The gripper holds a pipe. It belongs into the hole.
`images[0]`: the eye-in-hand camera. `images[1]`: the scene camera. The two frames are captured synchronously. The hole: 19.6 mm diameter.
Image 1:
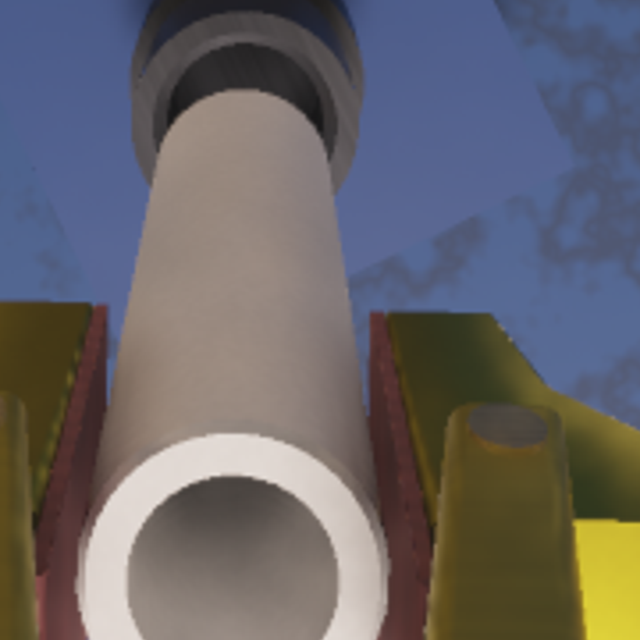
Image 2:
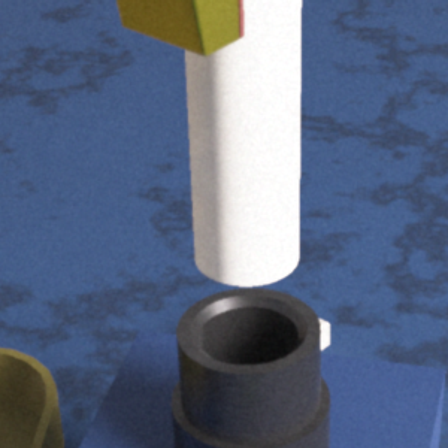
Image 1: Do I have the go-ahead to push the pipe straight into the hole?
Yes. It's lined up and straight, so guide it straight in.
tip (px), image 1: (242, 176)
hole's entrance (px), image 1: (244, 125)
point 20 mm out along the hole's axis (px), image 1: (242, 187)
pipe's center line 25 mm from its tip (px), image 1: (240, 279)
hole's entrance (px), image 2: (248, 329)
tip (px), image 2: (246, 256)
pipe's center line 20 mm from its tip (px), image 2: (244, 161)
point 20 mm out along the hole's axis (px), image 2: (246, 242)
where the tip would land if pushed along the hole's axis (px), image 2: (248, 329)
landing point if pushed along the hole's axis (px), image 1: (244, 125)
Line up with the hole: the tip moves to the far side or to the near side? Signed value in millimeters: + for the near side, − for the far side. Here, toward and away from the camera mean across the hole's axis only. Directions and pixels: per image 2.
0.0
